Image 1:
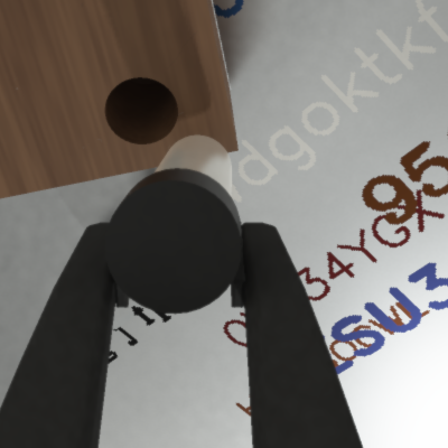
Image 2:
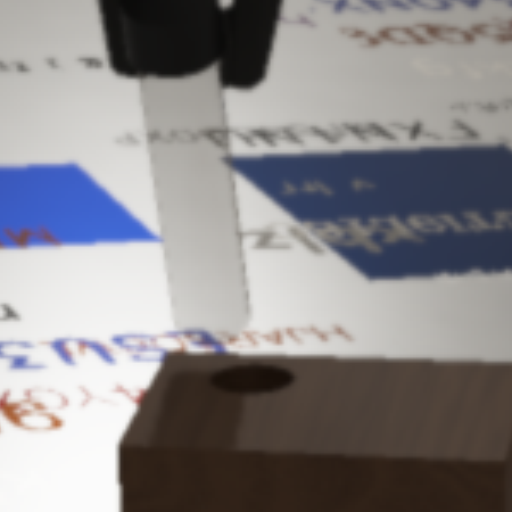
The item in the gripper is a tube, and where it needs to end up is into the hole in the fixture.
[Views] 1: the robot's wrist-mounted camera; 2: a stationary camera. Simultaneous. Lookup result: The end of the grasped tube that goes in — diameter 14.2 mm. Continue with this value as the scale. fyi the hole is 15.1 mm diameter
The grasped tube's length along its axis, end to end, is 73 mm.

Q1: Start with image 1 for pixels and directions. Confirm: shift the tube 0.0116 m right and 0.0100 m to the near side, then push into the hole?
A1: No. That move goes the wrong way. Tilt the tube's tail end 4° right and 21° to the far side, pivoting on its leading end. Shift the tube 0.0116 m left and 0.0100 m to the near side. Then push it straight in.
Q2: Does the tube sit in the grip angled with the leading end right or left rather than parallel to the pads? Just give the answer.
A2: Right
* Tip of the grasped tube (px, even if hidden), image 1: [197, 168]
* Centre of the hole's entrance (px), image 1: [141, 111]
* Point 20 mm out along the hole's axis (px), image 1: [138, 157]
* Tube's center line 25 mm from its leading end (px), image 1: [191, 187]
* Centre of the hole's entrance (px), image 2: [252, 378]
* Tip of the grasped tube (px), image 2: [212, 321]
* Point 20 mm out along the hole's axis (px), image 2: [248, 272]
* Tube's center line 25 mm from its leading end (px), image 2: [198, 214]
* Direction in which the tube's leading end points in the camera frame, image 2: [0.16, 0.79, 0.59]
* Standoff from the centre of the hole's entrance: 0.0061 m
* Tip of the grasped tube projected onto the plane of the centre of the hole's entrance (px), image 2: [213, 353]
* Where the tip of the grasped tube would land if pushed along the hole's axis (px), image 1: [196, 155]
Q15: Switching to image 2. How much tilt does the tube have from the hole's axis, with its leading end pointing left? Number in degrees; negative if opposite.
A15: -4
